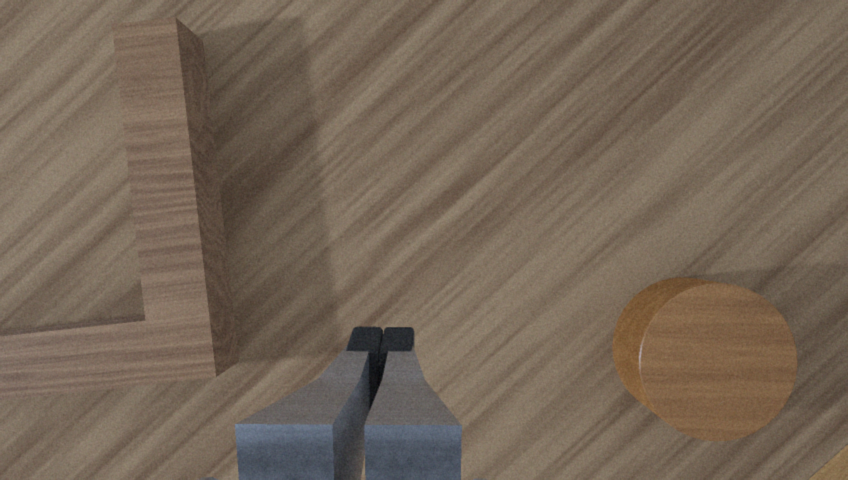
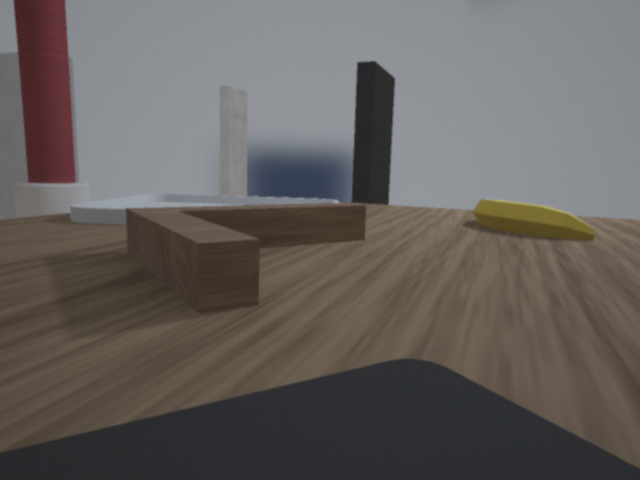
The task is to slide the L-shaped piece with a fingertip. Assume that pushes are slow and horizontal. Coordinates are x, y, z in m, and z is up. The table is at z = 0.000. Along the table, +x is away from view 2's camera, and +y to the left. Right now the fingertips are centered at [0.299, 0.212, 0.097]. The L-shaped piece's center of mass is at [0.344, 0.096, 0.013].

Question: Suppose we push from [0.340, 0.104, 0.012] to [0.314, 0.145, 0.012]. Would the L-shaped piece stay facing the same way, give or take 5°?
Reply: Yes
